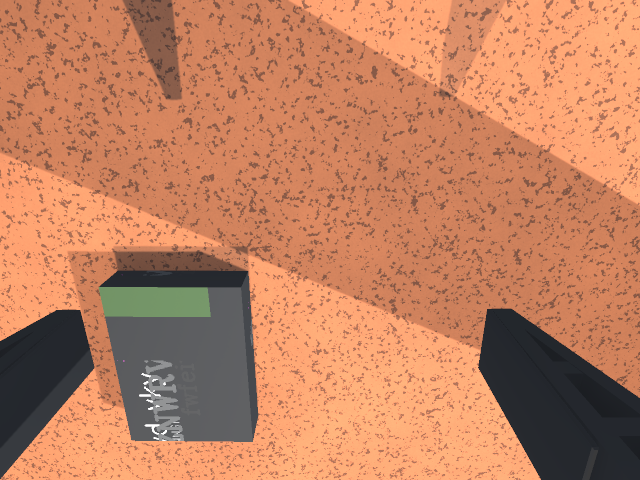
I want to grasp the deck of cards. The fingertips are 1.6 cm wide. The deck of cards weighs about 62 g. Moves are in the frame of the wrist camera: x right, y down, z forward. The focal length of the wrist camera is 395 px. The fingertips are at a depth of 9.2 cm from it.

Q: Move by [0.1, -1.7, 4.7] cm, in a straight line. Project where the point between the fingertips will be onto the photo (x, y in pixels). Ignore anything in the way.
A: [297, 256]

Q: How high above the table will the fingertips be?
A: 3.0 cm

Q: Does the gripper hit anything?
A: No
